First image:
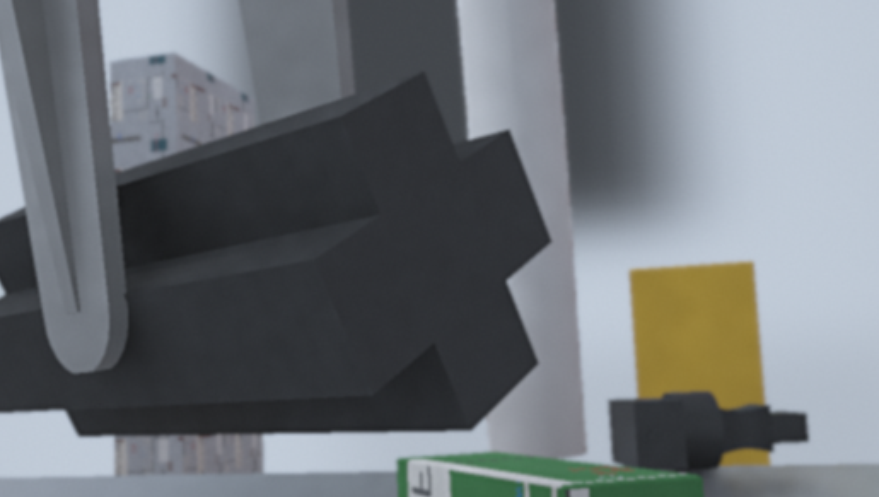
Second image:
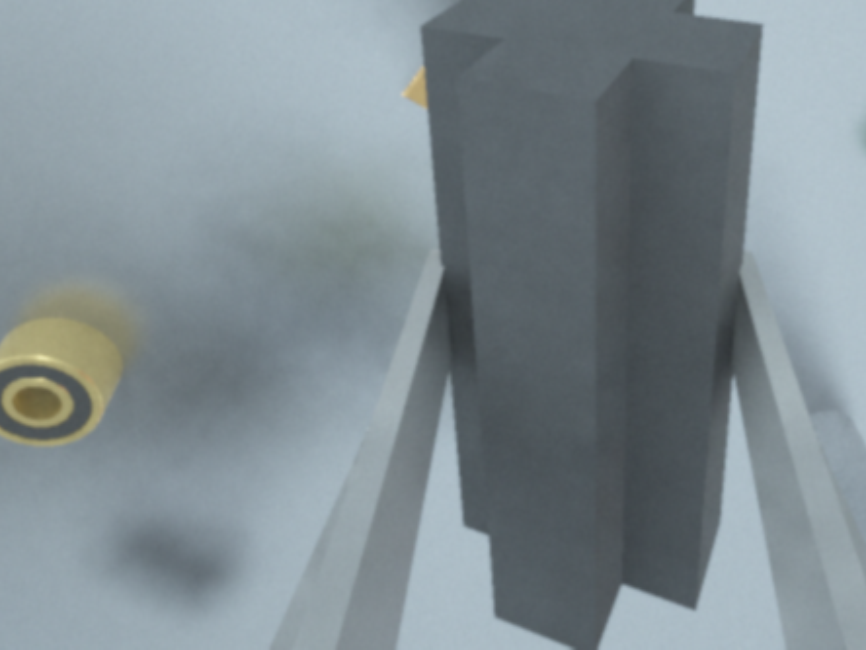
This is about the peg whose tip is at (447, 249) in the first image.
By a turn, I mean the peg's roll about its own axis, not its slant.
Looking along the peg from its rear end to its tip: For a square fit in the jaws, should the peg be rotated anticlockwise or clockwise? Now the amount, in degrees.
Anticlockwise, 21 degrees
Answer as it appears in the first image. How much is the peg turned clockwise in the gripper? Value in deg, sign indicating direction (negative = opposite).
-21
